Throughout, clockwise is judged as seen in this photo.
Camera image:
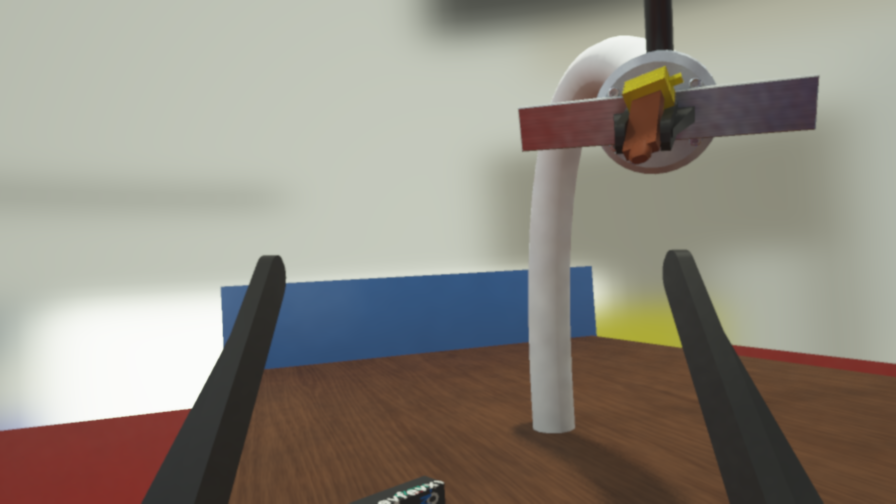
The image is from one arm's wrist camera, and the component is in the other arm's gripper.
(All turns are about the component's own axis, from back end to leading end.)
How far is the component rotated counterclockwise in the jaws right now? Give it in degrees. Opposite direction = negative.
+16
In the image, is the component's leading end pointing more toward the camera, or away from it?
toward
